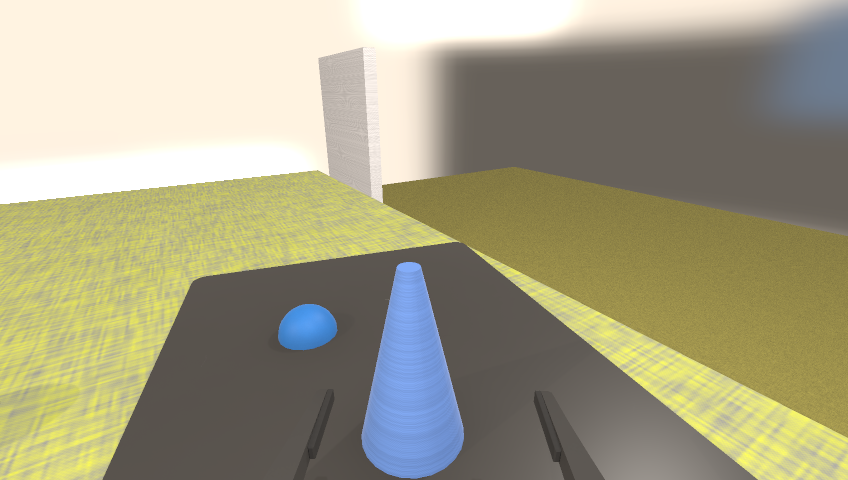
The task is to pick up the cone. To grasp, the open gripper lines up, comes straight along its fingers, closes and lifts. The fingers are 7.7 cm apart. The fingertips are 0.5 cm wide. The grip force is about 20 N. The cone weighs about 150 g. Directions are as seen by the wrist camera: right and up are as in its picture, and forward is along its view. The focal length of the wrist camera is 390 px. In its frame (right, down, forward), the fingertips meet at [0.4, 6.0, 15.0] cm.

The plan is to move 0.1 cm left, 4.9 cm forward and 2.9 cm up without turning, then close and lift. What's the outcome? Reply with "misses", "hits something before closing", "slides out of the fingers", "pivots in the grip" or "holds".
misses

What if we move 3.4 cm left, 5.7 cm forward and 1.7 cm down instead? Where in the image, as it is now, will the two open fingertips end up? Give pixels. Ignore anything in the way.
[295, 383] and [439, 384]

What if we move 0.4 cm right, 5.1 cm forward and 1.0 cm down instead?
[364, 374] and [514, 375]
